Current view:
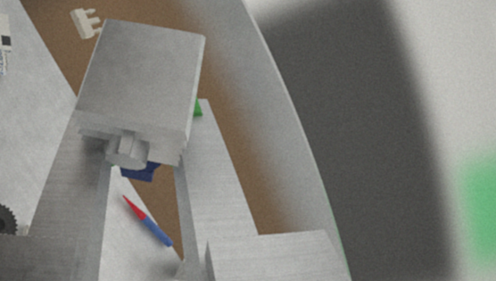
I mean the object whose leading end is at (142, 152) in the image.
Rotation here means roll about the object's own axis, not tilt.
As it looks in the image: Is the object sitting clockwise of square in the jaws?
Yes

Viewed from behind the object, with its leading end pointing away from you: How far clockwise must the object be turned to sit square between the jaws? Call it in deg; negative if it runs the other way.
-13

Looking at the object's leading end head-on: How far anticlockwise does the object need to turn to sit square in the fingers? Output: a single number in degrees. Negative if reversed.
-13
